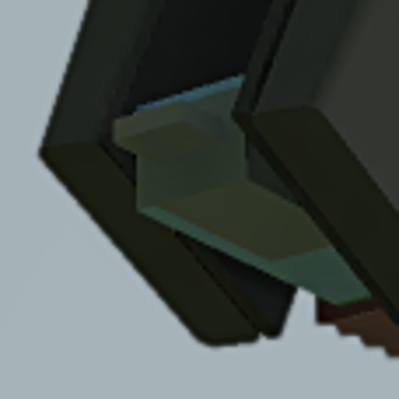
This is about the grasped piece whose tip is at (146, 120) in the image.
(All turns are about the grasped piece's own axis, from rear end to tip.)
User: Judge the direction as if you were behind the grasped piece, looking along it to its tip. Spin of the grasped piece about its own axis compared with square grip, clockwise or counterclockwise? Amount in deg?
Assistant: clockwise, 7 degrees
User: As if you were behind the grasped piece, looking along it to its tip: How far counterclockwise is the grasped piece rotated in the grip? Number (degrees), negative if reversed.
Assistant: -7
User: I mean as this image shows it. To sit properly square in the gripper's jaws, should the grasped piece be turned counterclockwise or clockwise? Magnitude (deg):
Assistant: clockwise, 7 degrees
